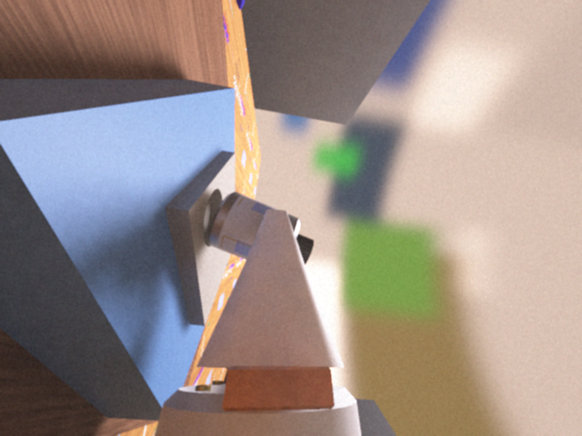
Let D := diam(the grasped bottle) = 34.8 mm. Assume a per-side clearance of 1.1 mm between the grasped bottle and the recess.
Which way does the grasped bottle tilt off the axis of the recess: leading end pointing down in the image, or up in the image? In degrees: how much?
Up, 15°
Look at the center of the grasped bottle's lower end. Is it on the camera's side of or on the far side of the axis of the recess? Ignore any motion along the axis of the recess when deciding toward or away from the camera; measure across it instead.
Camera's side
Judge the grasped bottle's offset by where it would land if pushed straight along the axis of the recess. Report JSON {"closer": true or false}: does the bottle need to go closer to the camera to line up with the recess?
{"closer": false}
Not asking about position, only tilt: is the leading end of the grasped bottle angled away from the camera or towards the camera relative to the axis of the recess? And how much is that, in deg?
0°
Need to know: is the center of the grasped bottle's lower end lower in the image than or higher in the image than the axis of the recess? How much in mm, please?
Higher, 0.7 mm
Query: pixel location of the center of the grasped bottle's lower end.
(221, 217)
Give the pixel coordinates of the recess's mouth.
(214, 217)
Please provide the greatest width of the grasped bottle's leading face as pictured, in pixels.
53 px
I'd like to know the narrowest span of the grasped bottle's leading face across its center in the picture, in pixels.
13 px
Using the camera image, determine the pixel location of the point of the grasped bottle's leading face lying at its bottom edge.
(210, 241)
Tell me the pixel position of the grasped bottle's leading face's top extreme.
(231, 193)
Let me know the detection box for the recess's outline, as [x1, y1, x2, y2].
[203, 188, 222, 246]
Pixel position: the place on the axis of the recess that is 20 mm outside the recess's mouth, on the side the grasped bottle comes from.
(246, 222)
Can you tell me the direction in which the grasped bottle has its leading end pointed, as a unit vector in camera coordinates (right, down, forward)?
[-0.92, -0.39, -0.06]
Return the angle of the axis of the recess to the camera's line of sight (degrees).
74°
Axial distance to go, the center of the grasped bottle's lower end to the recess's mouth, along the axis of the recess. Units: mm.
6.5 mm
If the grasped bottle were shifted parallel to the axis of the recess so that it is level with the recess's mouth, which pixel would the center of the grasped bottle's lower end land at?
(210, 215)
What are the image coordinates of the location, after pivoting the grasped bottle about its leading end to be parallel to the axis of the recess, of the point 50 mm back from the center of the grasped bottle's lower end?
(304, 228)
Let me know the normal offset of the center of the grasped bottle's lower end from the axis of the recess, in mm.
9.1 mm
